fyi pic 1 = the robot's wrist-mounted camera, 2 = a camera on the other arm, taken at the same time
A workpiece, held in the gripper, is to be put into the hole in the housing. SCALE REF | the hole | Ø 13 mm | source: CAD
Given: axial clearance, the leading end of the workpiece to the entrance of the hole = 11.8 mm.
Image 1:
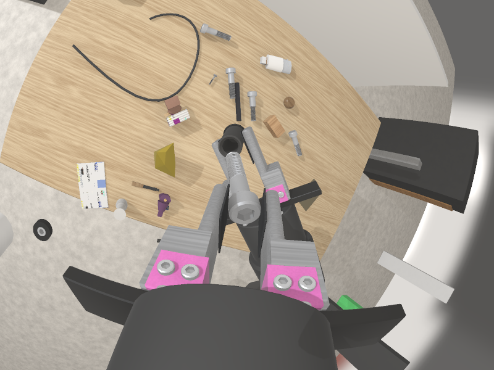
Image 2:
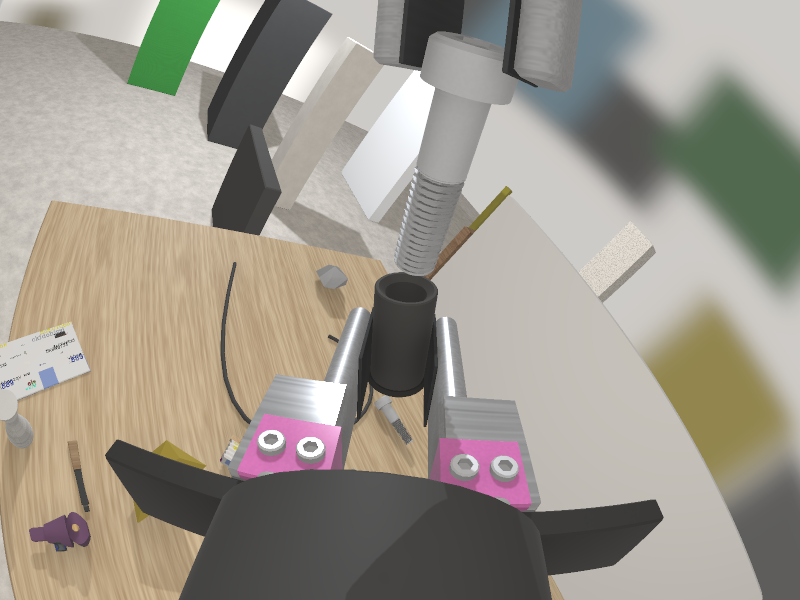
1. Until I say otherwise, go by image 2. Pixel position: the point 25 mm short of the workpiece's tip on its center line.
(437, 184)

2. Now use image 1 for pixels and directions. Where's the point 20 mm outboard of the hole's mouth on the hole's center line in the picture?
(226, 155)

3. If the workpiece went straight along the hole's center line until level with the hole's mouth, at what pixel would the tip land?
(234, 152)

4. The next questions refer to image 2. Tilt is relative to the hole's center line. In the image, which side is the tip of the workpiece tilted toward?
Left

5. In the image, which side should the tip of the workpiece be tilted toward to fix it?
Right

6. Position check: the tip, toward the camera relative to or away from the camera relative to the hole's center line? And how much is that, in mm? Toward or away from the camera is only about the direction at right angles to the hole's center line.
5.9 mm toward

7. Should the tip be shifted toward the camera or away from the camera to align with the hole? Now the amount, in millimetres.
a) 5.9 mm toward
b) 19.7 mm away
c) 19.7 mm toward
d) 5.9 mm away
d

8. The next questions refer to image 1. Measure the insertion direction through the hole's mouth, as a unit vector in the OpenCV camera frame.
[0.05, -0.46, 0.89]

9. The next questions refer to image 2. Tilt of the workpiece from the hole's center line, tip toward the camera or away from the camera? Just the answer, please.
Away

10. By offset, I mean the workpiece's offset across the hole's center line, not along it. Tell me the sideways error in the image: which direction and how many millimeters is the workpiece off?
Right, 1.4 mm

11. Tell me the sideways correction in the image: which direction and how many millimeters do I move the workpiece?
Left, 1.4 mm

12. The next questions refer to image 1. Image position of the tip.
(233, 158)

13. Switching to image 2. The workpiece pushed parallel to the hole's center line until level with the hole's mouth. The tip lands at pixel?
(410, 297)

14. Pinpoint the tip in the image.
(414, 261)

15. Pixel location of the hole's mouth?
(406, 286)

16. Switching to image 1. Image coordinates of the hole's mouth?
(230, 147)

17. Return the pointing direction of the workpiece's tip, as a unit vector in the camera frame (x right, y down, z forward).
[-0.17, -0.63, 0.76]

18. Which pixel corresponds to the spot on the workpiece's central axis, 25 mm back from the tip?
(237, 177)

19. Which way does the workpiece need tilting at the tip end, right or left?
Right

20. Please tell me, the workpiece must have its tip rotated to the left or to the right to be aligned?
To the right.
